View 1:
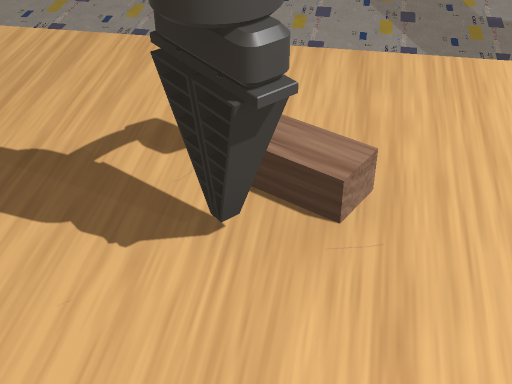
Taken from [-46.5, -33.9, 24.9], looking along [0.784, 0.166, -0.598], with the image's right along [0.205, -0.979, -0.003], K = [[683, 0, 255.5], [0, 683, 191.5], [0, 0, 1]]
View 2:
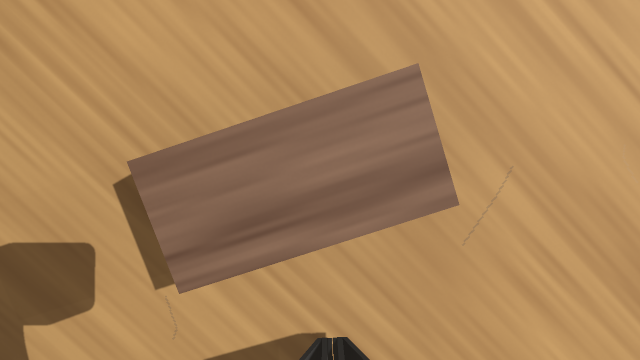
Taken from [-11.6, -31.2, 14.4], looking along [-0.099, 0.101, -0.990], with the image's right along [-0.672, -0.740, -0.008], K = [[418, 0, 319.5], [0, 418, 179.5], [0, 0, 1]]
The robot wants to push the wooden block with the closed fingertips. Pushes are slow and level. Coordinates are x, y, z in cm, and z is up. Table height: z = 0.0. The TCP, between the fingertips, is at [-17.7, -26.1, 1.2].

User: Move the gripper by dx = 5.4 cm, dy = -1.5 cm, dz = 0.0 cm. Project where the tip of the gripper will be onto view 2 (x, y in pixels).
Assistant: [255, 212]

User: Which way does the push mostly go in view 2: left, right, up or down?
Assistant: up

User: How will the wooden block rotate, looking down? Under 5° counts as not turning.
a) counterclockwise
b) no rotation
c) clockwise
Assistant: c
